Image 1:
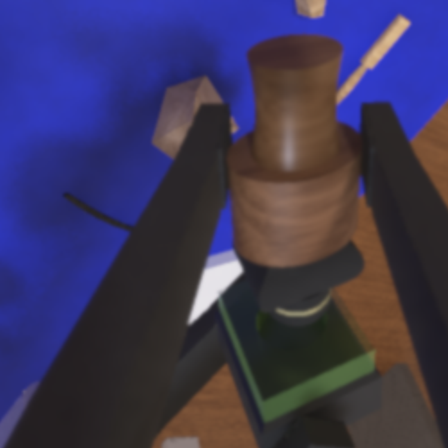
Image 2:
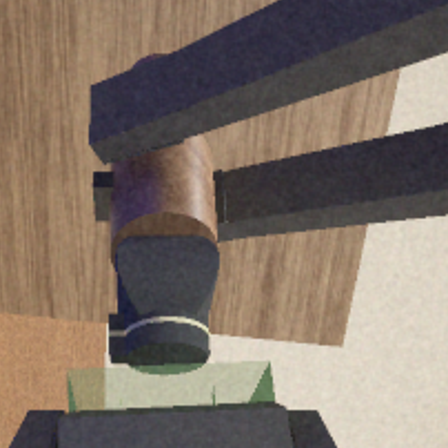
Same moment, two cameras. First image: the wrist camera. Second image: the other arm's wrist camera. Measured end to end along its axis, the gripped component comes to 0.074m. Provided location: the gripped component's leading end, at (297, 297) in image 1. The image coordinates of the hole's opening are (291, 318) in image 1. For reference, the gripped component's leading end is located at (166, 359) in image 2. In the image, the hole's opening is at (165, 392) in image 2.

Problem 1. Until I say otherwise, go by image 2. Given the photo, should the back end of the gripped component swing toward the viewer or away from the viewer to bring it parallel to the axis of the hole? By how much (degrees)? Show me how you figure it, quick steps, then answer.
Tip at (166, 359)
50 mm back along its center line: (160, 163)
If it were straight, that would be at (152, 160)
The difference has a component of 3.7 px away from the viewer
At about 2.69 px/mm, that's 3.7 / 2.69 = 1.4 mm
Its back end leans asin(1.4 / 50) = 2° that way, so its tip points toward the viewer
So: 2° toward
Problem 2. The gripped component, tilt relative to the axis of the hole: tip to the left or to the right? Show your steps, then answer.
Tip at (166, 359)
50 mm back along its center line: (160, 163)
If it were straight, that would be at (152, 160)
The difference has a component of 8.1 px to the right
At about 4.25 px/mm, that's 8.1 / 4.25 = 1.9 mm
Its back end leans asin(1.9 / 50) = 2° that way, so its tip points to the left
So: Left
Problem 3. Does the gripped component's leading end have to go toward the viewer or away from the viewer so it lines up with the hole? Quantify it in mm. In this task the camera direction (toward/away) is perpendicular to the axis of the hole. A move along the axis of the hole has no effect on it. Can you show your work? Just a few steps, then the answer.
Image 2: tip at (166, 359), hole at (165, 392)
Image 1: tip at (297, 297), hole at (291, 318)
Let g be the gap along the axis, d the offset away from image 2's camera, and s the offset to the right in image 2
s ≈ 0.7 mm
In image 2 it looks 6.8 mm out along the axis: 0.95 g - 0.32 d = 6.8
In image 1 it looks 1.9 mm across the axis (right is positive): 0.96 d + 0.27 s = 1.9
Solving: g = 7.8 mm, d = 1.8 mm
So: 1.8 mm toward
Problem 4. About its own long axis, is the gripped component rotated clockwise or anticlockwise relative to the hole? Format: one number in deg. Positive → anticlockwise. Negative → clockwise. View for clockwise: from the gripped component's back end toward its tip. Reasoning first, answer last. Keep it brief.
Across its tip, its midline runs from (118, 360) to (214, 359)
Matched to the hole, that would run from (118, 359) to (214, 359)
So it's rolled about 0°
So: 0
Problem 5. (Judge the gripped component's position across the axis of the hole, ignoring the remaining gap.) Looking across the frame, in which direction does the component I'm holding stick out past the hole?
To the right.
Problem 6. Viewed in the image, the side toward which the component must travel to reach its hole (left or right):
Left
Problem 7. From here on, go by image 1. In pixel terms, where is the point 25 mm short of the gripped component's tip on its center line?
(296, 226)
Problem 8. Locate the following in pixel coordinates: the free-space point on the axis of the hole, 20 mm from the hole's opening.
(287, 263)
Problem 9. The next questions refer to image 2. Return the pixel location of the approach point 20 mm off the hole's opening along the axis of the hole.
(159, 302)
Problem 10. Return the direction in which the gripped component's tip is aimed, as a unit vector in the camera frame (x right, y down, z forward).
[0.03, 0.92, -0.40]
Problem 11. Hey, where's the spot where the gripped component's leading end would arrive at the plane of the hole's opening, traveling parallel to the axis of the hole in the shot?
(169, 395)
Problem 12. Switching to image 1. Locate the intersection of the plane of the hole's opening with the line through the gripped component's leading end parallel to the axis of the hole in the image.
(298, 318)
